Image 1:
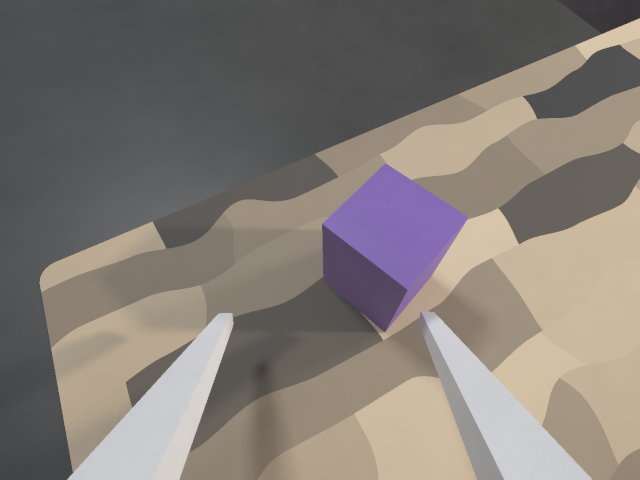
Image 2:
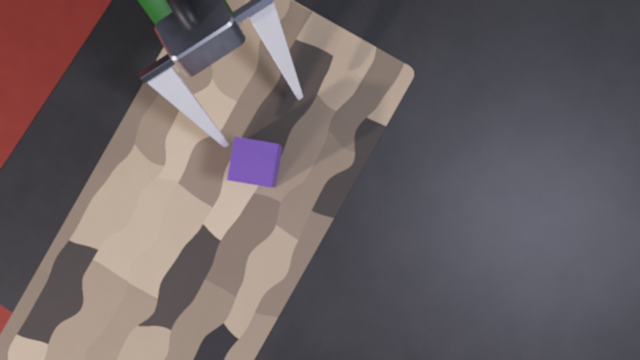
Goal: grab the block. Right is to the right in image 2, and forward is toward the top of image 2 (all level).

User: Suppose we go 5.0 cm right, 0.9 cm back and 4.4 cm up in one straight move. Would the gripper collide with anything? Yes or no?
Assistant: Yes
